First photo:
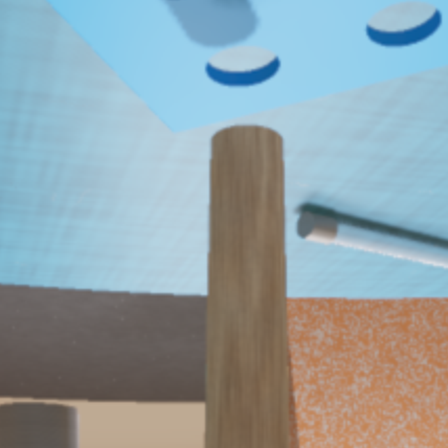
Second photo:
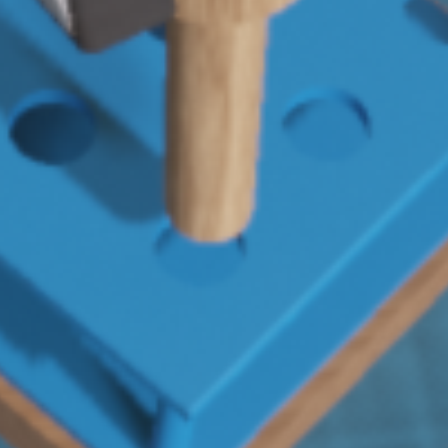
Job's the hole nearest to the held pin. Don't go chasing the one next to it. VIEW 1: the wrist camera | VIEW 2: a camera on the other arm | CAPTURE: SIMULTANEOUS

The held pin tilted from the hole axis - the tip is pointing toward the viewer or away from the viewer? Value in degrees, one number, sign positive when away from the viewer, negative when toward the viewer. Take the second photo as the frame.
3

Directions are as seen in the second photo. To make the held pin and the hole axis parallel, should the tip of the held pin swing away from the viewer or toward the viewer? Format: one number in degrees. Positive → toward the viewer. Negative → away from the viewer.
3

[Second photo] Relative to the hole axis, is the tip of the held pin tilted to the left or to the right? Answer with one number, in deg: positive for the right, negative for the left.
4

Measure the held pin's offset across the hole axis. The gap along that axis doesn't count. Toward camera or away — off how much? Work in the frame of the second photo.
0.9 mm toward the camera.
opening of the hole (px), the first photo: (242, 67)
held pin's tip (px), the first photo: (247, 141)
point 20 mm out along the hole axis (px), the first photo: (254, 194)
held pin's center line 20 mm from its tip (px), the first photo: (247, 281)
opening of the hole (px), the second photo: (199, 246)
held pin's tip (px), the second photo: (208, 203)
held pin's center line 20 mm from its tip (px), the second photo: (212, 113)
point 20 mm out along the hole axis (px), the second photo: (214, 158)
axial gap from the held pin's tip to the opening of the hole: 11.7 mm
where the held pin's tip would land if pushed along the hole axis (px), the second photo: (200, 252)
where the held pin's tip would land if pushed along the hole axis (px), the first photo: (240, 70)
